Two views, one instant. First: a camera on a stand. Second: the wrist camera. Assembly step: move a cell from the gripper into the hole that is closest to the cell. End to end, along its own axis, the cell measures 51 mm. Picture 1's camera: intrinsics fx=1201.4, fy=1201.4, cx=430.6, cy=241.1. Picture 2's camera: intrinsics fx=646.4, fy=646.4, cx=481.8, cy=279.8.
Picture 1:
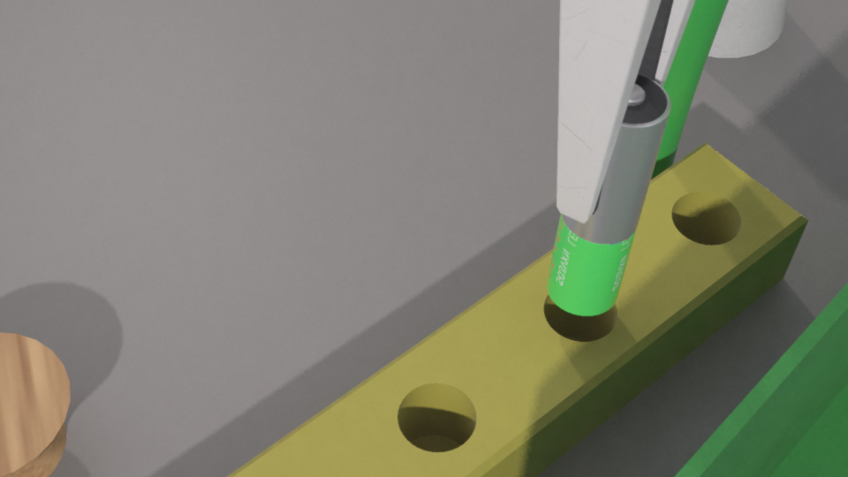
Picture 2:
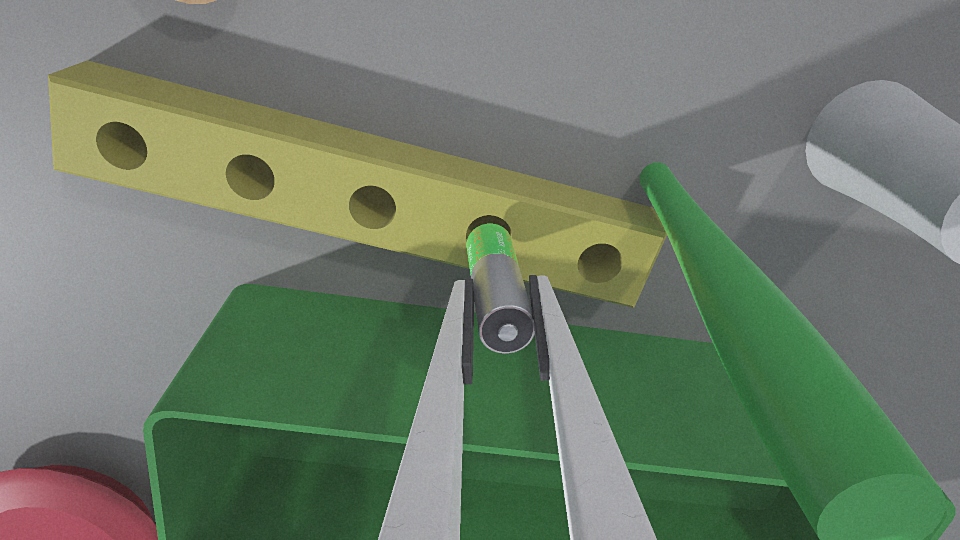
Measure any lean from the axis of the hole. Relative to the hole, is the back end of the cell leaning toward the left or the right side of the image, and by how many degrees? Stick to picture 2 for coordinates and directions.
Toward the right side, 5 degrees

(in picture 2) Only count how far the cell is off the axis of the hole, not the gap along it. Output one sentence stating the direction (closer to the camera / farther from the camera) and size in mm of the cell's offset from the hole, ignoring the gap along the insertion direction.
The cell is 1 mm closer to the camera.

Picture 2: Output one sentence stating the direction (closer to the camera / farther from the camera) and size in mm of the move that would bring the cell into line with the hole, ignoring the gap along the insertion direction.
Move it 1 mm farther from the camera.
